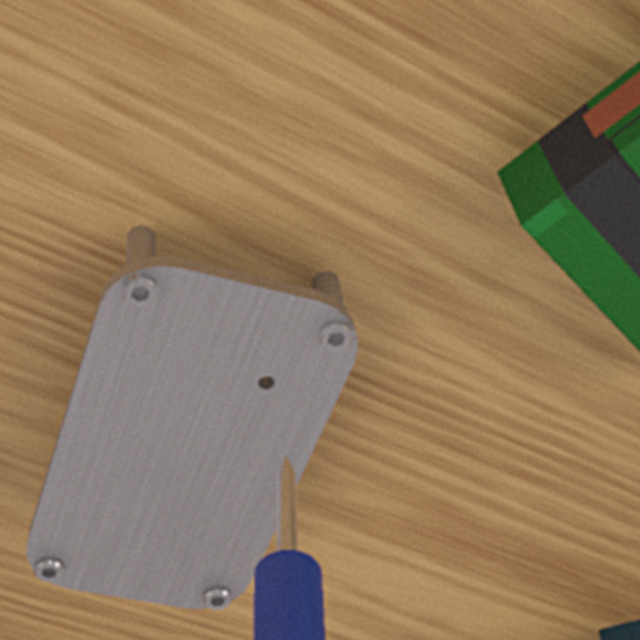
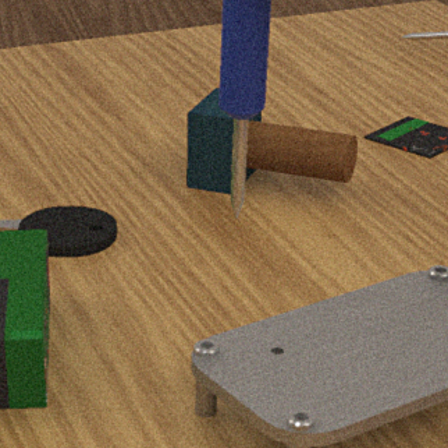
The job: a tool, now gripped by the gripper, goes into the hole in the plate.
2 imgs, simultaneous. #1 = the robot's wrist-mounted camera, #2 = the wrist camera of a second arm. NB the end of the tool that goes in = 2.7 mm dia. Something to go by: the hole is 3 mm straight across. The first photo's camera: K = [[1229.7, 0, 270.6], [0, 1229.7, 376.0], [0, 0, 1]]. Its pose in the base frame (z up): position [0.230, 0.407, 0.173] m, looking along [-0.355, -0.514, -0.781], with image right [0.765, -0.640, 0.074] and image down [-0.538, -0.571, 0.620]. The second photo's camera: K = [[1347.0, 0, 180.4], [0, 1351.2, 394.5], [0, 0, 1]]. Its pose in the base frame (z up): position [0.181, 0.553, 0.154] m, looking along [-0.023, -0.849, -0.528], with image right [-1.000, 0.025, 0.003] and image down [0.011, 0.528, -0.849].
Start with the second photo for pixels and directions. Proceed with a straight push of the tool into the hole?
No. Tilt the tool's back end 5° away from the viewer, pivoting on its leading end. Shift the tool 9.6 mm to the right and 13.7 mm away from the viewer. Then push it straight in.
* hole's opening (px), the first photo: [266, 382]
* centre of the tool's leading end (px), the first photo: [285, 456]
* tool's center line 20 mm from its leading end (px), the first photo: [287, 552]
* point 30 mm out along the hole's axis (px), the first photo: [280, 502]
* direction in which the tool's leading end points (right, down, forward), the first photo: [0.00, -0.57, 0.82]
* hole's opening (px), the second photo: [277, 350]
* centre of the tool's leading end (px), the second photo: [236, 217]
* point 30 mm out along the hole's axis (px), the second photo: [283, 226]
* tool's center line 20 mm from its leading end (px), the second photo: [240, 125]
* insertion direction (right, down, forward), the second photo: [0.00, 0.85, 0.53]
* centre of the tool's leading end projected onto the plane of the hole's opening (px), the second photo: [232, 381]
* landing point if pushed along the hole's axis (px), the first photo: [266, 305]
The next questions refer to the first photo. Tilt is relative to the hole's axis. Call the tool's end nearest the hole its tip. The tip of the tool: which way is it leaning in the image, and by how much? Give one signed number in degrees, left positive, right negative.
-4°
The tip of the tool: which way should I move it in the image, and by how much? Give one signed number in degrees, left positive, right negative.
4°
